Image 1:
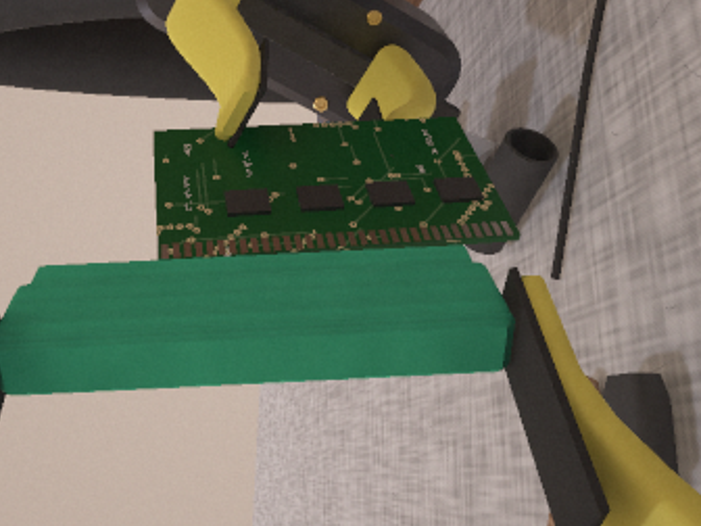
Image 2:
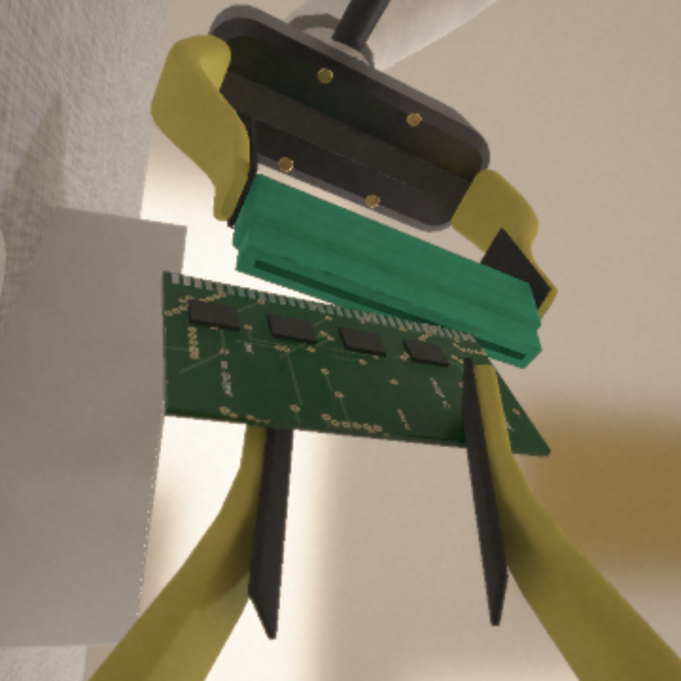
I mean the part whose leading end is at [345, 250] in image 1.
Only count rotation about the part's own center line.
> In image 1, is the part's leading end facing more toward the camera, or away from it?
toward
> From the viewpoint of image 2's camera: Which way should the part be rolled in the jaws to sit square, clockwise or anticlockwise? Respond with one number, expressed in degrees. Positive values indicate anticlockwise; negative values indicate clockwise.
26
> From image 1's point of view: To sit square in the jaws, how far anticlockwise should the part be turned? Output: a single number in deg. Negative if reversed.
-26
